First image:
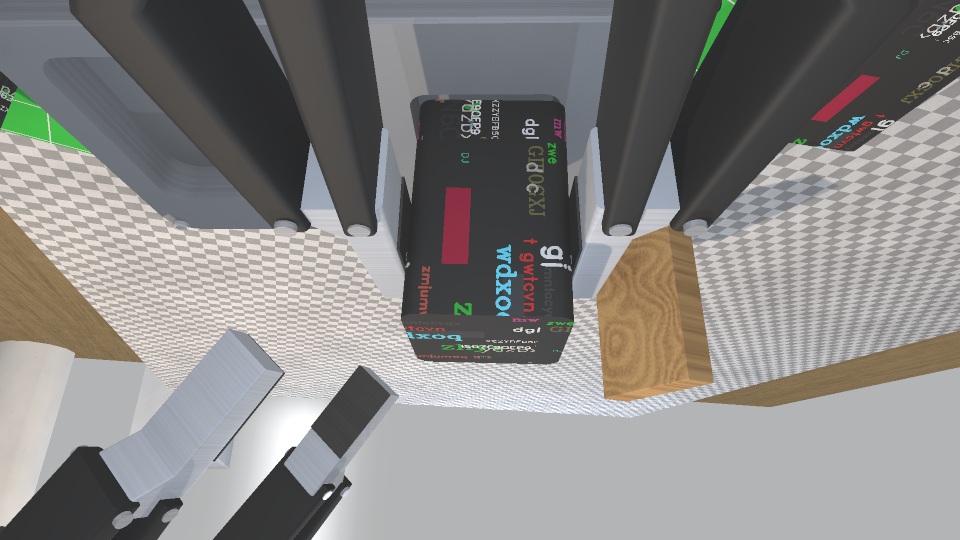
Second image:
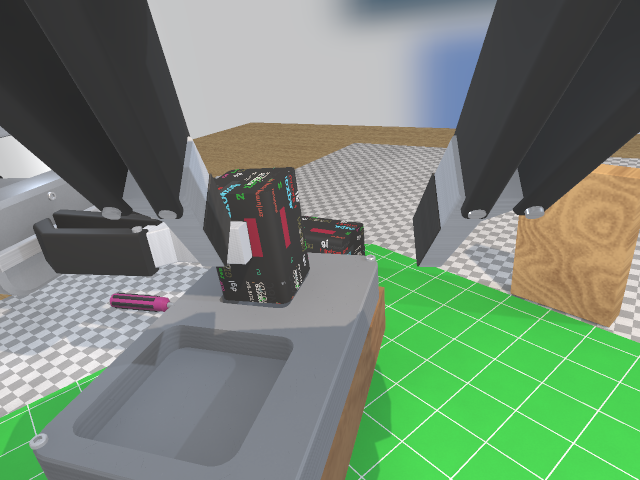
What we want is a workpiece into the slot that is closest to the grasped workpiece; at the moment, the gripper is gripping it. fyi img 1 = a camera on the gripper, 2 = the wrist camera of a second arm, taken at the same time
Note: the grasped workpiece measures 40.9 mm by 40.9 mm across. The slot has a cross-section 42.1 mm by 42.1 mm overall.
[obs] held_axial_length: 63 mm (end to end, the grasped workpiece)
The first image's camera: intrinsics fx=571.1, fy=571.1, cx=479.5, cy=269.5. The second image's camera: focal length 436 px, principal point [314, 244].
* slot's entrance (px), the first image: [485, 140]
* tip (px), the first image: [492, 145]
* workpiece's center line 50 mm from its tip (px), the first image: [488, 297]
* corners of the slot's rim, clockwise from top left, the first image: [407, 94], [562, 94], [547, 177], [424, 178]
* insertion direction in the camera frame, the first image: [0.01, -0.92, 0.39]
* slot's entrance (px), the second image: [265, 285]
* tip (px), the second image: [268, 282]
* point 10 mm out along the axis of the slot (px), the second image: [263, 270]
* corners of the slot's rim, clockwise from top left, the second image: [248, 266], [310, 270], [286, 309], [216, 302]
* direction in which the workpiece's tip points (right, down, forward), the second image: [0.13, 0.89, 0.43]
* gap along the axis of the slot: 1 mm
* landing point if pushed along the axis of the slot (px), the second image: [268, 284]
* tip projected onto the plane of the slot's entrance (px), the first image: [492, 142]
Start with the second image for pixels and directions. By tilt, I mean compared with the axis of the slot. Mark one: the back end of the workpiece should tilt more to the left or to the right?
right
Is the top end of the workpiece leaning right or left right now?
Left
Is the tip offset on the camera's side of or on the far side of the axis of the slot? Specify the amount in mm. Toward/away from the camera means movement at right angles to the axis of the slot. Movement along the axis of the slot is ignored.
far side, 1 mm
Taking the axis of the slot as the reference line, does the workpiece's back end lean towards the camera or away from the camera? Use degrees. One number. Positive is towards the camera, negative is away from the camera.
0
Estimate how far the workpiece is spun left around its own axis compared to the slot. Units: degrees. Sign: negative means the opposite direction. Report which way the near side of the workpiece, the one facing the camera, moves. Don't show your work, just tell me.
0
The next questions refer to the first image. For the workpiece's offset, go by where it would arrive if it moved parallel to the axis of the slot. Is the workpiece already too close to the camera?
No
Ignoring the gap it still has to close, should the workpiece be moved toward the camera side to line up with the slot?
Yes
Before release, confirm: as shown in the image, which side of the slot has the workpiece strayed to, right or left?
Right
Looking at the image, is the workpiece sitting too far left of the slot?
No
